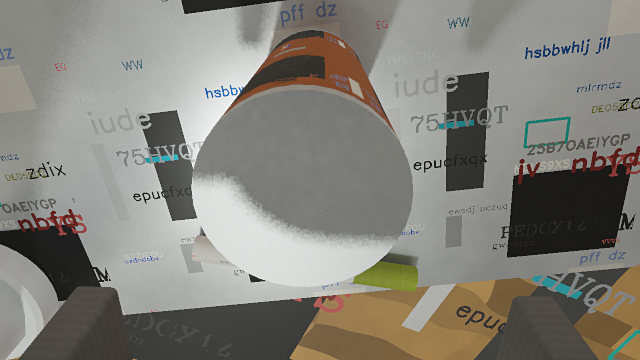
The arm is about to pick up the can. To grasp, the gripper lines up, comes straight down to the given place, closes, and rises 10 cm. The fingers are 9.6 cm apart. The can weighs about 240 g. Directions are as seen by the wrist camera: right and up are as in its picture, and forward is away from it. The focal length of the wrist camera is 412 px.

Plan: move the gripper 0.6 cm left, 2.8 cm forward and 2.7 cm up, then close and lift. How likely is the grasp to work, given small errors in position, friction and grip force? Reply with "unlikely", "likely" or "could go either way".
could go either way

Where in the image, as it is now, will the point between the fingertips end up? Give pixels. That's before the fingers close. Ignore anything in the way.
(297, 215)

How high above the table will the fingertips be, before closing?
10.6 cm

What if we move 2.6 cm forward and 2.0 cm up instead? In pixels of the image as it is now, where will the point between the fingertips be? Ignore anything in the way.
(315, 237)

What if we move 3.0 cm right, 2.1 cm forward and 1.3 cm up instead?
(412, 263)
